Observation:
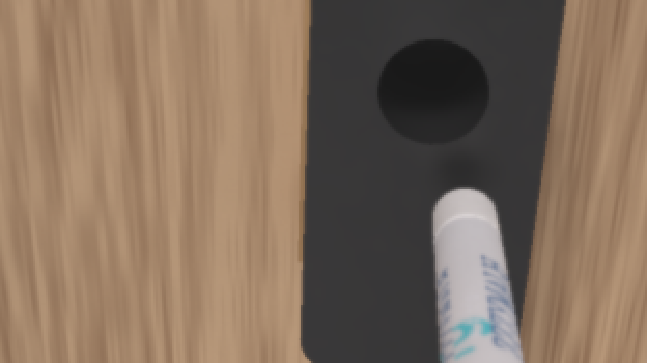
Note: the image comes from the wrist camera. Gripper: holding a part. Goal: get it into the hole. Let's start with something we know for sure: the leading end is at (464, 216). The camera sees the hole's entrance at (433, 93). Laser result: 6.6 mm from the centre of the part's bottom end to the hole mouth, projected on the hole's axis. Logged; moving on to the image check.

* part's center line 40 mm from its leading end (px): (481, 355)
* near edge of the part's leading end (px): (462, 193)
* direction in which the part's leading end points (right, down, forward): [-0.07, -0.45, 0.89]
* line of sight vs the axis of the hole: 21.7 degrees
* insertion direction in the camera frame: [-0.08, -0.53, 0.84]
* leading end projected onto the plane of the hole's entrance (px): (461, 194)
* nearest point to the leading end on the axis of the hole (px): (435, 112)
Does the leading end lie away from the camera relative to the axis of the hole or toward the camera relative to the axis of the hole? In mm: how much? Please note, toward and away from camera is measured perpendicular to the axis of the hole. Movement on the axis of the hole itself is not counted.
away, 15.3 mm
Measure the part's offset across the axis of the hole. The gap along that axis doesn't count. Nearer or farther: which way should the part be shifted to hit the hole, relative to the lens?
Nearer
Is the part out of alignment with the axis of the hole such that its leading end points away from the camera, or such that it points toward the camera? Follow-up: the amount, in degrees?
away, 5.5 degrees
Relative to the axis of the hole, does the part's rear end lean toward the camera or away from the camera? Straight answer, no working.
toward
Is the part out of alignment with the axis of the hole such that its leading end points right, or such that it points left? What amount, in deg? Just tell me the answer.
0.0 degrees
